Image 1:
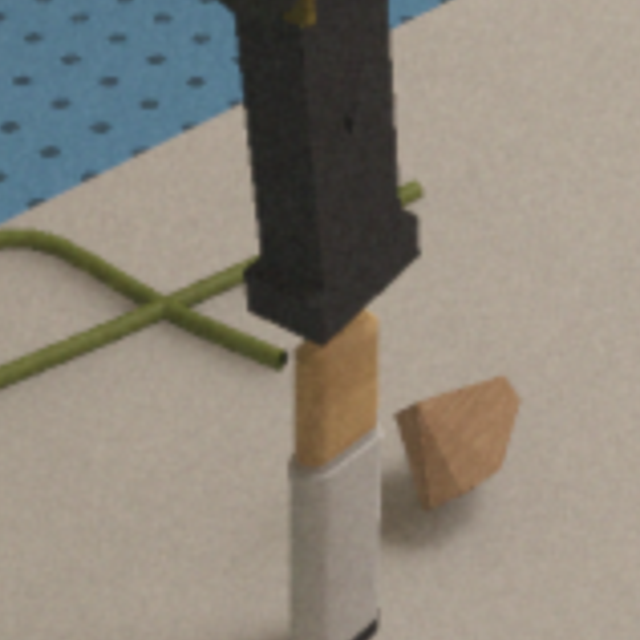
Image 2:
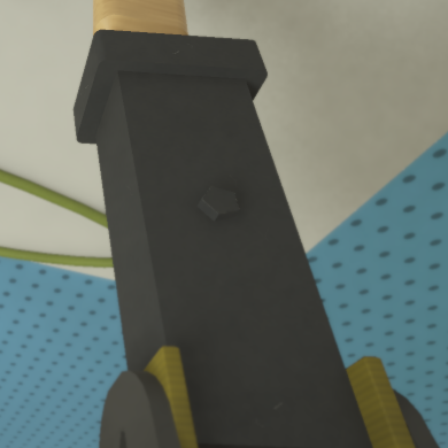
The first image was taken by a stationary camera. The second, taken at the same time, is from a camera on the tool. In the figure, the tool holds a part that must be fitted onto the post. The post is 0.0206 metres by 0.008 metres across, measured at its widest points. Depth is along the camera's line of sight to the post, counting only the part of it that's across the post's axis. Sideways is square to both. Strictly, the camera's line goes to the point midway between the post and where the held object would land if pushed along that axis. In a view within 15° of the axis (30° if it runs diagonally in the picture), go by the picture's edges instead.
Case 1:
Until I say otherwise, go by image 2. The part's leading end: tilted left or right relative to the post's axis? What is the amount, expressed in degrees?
5° left
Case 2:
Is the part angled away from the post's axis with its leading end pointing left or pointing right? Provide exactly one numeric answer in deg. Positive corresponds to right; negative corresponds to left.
-5
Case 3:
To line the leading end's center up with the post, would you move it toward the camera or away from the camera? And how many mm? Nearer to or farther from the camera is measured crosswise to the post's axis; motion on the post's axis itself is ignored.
0.3 mm away
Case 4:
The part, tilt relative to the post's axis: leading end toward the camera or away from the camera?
Toward
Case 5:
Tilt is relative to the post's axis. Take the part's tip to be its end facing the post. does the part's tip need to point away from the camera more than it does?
yes
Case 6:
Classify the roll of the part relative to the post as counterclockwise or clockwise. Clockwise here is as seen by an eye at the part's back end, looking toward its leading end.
Counterclockwise
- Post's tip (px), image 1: [336, 329]
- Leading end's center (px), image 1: [335, 282]
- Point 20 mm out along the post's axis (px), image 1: [337, 242]
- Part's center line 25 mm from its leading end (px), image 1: [326, 175]
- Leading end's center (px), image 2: [159, 78]
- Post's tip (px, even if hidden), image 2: [141, 45]
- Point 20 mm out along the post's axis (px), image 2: [144, 105]
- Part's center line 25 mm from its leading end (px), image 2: [179, 168]
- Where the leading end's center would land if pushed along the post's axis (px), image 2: [155, 40]
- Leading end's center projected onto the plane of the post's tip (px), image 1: [334, 339]
